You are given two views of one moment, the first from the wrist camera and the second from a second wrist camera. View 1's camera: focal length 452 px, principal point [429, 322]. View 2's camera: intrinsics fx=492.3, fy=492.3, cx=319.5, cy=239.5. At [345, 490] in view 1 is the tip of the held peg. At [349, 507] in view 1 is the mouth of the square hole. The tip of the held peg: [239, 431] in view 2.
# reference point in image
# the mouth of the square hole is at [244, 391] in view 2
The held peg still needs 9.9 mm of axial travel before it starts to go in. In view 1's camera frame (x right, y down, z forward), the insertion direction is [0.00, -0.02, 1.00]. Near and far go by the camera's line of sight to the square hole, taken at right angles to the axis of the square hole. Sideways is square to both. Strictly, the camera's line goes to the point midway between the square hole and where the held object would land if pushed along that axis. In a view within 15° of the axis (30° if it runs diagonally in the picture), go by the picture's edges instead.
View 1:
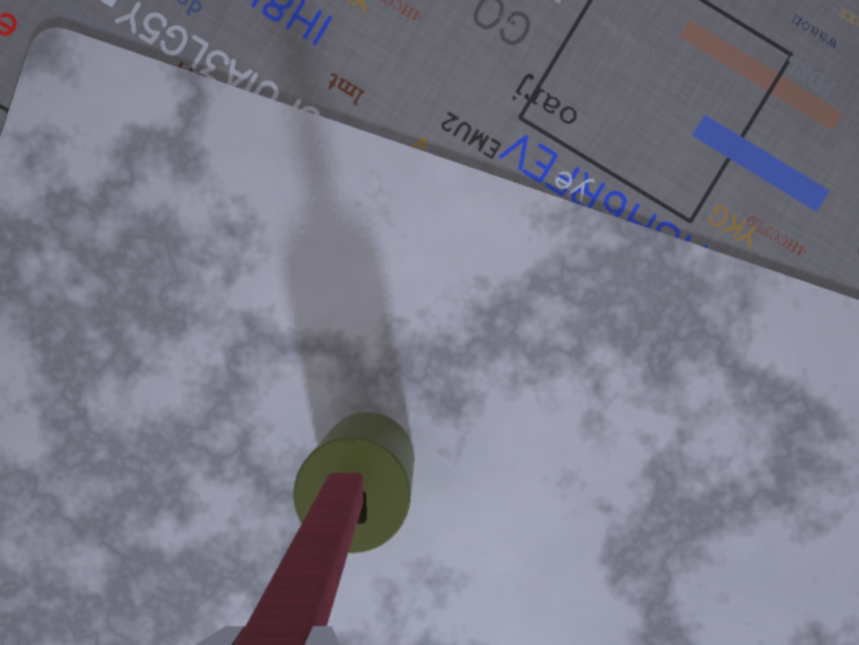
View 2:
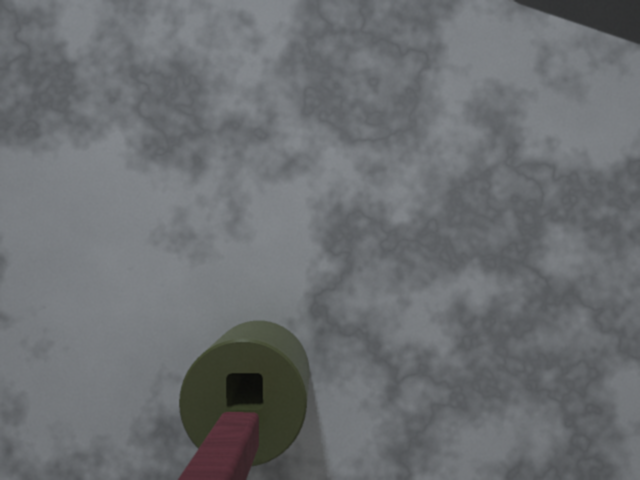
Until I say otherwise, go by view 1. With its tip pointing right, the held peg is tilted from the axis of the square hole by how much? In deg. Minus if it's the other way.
-1
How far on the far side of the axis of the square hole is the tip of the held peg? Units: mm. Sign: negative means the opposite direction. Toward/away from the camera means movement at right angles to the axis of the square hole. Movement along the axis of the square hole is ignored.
-9.4
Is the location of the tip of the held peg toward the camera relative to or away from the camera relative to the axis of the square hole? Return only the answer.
toward
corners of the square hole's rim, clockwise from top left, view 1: [332, 490], [366, 489], [367, 523], [333, 524]
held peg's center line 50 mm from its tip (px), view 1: [311, 571]
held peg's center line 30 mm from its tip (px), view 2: [218, 472]
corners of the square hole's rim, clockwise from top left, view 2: [225, 373], [262, 372], [263, 409], [226, 410]
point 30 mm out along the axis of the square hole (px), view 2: [228, 422]
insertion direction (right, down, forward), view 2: [0.00, 0.02, 1.00]
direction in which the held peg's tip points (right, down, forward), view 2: [0.02, 0.03, 1.00]
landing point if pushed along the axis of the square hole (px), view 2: [244, 421]
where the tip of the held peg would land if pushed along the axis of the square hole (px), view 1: [349, 480]
